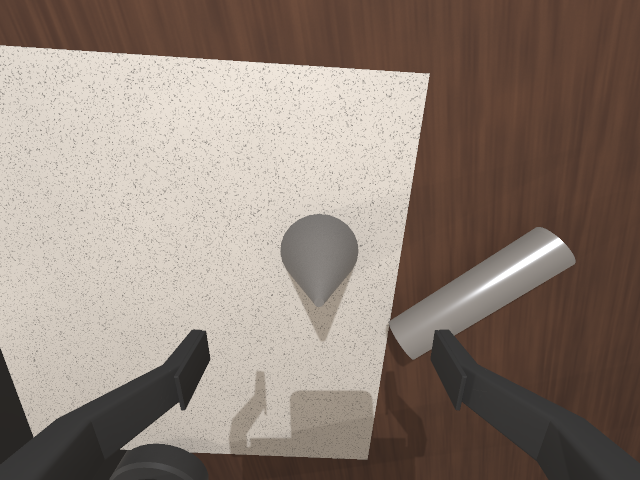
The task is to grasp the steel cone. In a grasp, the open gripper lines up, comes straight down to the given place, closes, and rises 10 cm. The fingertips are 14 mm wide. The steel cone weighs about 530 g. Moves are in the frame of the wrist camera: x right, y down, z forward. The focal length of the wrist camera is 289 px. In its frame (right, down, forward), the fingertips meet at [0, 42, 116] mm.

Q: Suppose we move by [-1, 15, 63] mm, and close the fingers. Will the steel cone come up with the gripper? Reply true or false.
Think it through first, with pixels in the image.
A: Open fingertips: [246, 332] and [390, 332]
Their height above the table: 50 mm
Way in: clear.
Between the pads: nothing. They close 16 mm to the side of it.
Answer: false
